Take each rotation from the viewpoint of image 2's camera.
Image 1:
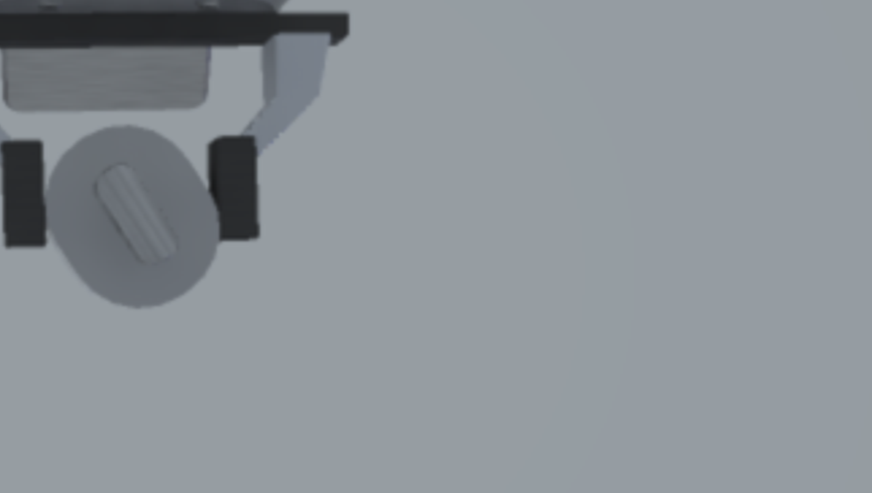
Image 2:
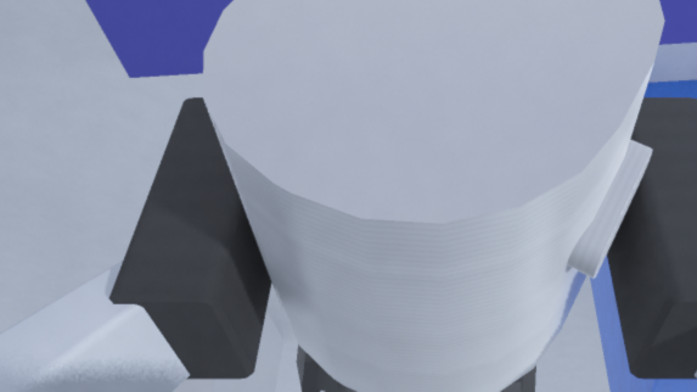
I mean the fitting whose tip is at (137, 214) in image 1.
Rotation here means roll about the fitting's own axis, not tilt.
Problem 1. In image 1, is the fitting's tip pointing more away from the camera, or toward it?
toward
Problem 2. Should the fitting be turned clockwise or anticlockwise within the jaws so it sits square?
anticlockwise
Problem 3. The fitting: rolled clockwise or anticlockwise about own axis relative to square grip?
clockwise
